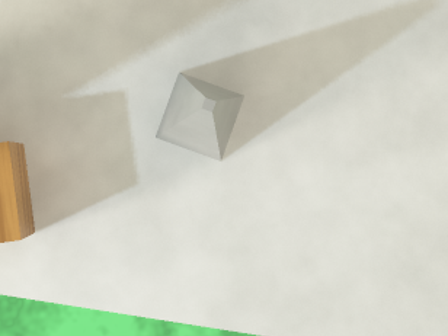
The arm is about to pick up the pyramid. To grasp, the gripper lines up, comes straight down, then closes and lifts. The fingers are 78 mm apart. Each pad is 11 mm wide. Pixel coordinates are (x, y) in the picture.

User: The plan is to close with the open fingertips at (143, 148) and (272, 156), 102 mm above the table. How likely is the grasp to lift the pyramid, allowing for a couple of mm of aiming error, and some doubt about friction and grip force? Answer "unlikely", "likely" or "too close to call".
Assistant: unlikely
